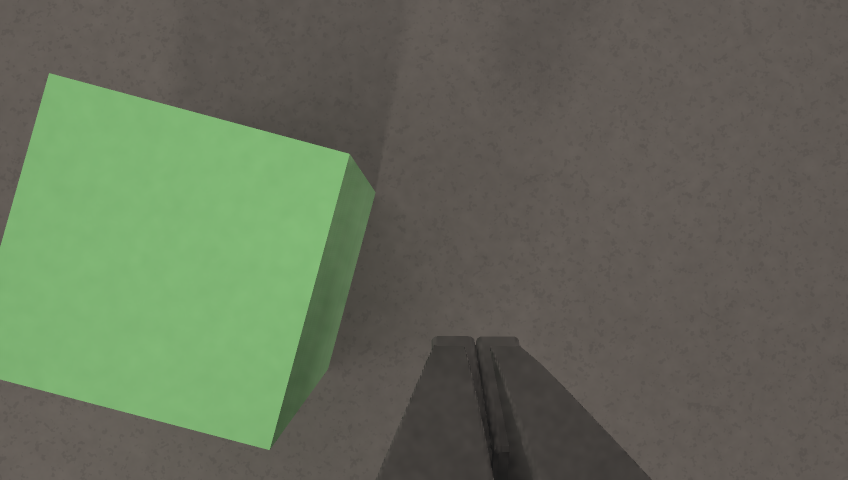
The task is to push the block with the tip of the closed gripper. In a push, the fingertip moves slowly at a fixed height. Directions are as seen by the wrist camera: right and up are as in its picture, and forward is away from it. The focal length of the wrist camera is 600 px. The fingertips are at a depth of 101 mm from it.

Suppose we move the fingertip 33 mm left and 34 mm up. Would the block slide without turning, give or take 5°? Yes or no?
No
